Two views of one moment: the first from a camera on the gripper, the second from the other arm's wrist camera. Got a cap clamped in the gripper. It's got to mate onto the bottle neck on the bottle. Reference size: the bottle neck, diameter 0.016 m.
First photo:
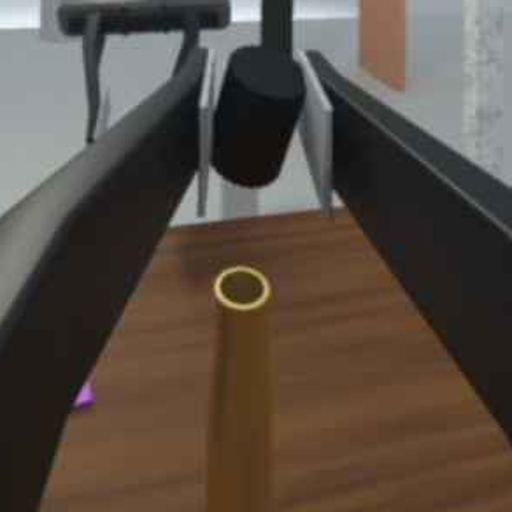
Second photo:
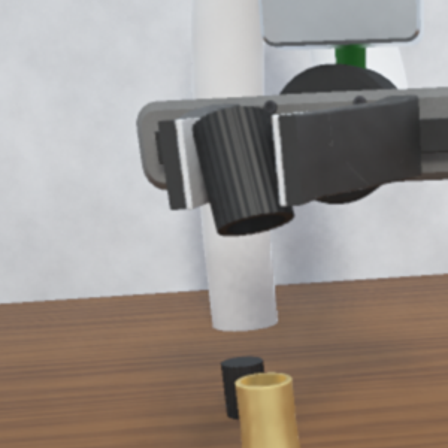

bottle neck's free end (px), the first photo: (241, 286)
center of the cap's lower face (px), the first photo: (243, 154)
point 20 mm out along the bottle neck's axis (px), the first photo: (242, 217)
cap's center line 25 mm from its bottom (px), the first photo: (266, 79)
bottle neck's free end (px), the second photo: (263, 379)
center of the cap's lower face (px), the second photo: (256, 224)
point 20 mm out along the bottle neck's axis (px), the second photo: (256, 309)
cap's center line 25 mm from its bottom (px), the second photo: (233, 133)
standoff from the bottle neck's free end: 41.8 mm
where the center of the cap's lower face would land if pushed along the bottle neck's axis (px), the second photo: (271, 372)
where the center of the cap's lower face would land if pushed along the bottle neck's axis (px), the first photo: (240, 308)
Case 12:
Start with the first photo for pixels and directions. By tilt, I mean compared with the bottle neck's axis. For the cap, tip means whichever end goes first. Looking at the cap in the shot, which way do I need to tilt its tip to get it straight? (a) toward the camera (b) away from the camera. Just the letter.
a
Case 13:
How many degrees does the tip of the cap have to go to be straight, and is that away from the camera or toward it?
16°, toward the camera
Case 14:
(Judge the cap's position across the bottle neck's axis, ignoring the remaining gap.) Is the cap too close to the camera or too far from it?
Too close
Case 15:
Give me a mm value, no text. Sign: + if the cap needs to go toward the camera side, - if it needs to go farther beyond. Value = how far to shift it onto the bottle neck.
-7.7
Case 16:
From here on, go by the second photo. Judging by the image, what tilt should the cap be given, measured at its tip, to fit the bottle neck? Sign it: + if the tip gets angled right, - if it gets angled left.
-8°
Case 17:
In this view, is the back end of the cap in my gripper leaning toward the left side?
Yes
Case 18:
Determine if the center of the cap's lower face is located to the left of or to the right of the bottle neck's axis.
right
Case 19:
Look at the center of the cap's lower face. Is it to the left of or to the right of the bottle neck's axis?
right
